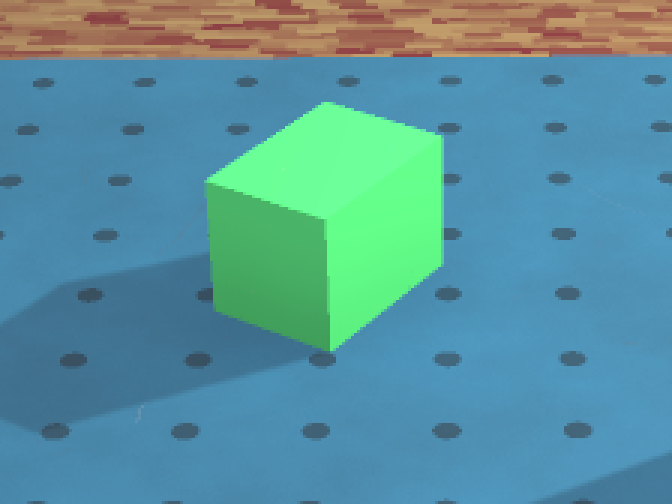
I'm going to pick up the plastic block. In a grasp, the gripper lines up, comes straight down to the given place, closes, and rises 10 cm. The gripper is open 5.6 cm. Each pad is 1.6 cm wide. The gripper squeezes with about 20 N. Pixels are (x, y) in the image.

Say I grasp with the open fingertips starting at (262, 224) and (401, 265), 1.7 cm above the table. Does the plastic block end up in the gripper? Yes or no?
Yes
